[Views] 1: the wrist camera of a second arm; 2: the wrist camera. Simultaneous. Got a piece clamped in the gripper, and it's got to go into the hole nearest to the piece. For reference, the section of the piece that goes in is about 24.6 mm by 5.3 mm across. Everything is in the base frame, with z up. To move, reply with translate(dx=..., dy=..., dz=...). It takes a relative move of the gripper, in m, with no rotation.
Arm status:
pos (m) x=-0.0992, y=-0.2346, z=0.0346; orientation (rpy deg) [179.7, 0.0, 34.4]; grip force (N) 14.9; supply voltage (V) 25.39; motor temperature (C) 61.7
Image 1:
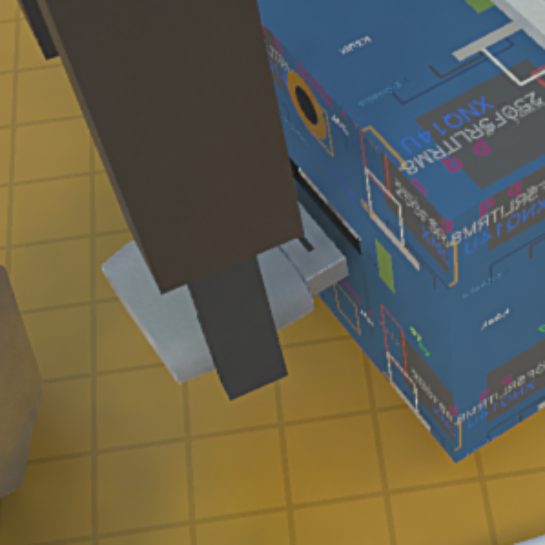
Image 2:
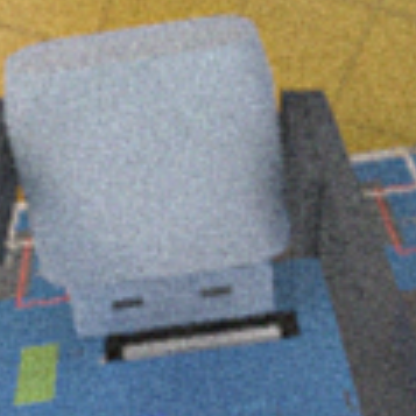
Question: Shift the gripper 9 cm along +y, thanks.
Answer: translate(dx=0.0000, dy=0.0900, dz=0.0000)
